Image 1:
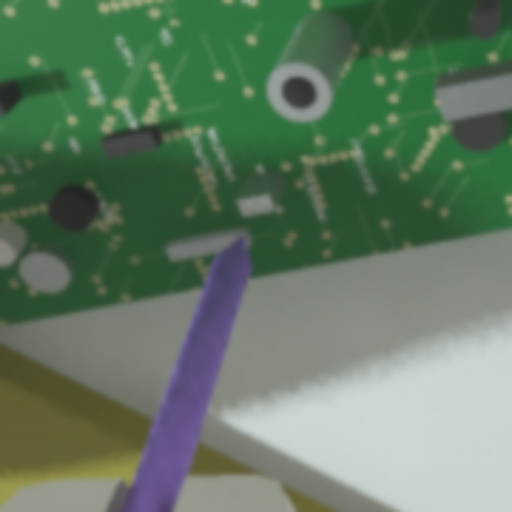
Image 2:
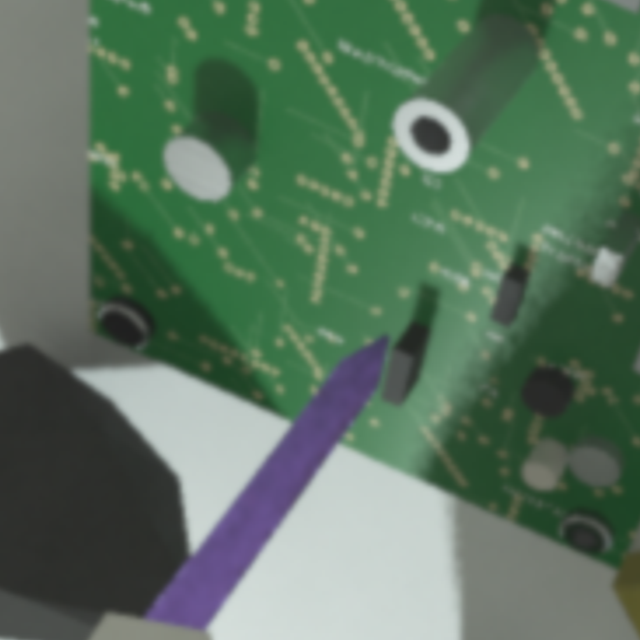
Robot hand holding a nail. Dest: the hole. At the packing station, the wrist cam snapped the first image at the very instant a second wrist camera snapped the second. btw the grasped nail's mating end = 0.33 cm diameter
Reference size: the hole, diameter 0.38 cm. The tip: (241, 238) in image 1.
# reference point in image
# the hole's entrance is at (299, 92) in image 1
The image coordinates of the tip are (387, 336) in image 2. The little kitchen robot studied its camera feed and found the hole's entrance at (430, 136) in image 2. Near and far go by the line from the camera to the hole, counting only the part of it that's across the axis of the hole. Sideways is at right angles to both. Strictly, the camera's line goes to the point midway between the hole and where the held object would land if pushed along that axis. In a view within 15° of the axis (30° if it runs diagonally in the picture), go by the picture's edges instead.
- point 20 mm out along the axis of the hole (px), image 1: (257, 179)
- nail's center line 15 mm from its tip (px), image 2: (293, 463)
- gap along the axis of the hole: 19 mm
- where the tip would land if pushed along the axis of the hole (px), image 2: (486, 202)
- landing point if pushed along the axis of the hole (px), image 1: (282, 149)
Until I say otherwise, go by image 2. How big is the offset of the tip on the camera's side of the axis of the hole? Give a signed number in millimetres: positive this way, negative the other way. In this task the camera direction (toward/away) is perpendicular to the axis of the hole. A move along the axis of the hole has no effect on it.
-2
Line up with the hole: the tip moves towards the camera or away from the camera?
towards
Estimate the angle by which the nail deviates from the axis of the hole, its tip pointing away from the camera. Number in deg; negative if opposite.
3
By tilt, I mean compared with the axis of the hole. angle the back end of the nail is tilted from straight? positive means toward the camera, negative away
+3°
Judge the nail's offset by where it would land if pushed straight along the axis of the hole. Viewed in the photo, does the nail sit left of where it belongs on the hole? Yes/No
No
